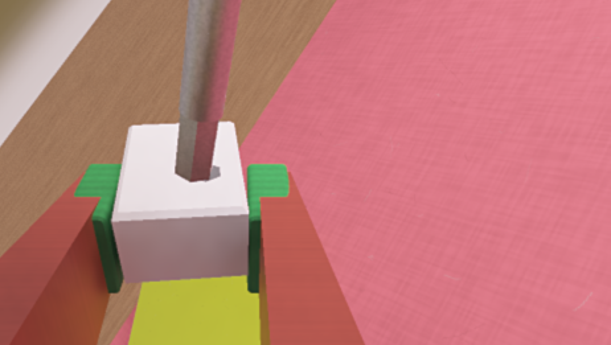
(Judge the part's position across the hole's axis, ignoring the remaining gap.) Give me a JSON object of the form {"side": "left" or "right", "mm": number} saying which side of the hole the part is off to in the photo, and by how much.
{"side": "left", "mm": 2}

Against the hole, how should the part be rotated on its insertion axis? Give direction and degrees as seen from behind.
Anticlockwise 10°

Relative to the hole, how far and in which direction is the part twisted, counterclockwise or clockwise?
It's twisted 10° clockwise.

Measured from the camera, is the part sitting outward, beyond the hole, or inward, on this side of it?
Inward

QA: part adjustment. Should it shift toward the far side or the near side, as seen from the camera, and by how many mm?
Far side, 16 mm

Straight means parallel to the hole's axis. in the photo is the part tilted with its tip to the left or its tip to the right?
left

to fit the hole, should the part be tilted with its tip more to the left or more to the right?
right

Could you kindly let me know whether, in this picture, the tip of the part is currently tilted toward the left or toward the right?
The tip is tilted toward the left.
